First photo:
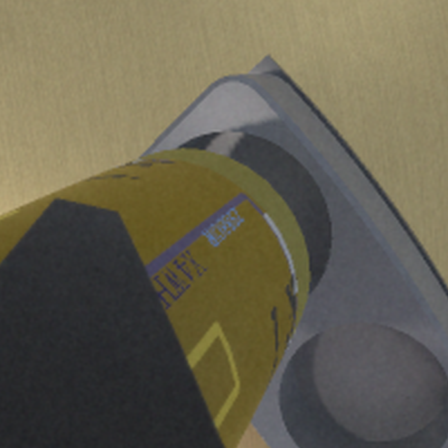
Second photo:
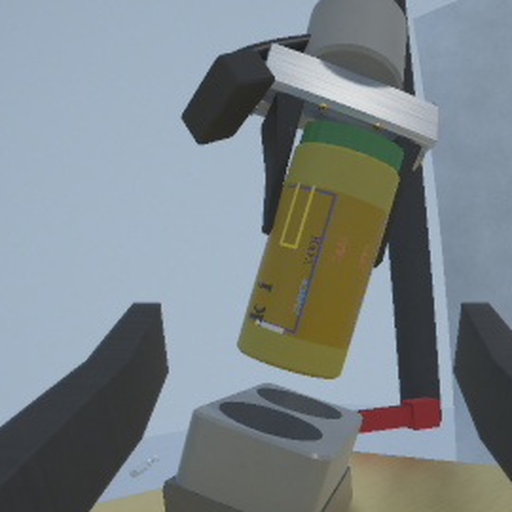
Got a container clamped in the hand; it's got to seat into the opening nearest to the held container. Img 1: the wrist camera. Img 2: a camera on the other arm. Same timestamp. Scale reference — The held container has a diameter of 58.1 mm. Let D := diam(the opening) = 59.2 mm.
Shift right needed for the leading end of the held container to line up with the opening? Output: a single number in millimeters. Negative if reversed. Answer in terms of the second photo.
0.2
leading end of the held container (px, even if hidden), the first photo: [195, 263]
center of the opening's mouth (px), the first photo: [233, 229]
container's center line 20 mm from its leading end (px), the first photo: [163, 293]
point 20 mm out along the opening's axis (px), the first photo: [212, 249]
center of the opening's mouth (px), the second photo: [271, 420]
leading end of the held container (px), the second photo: [287, 362]
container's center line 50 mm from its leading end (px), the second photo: [314, 273]
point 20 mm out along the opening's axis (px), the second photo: [281, 385]
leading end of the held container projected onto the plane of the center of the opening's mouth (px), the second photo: [270, 420]
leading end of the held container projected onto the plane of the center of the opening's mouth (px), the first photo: [233, 228]
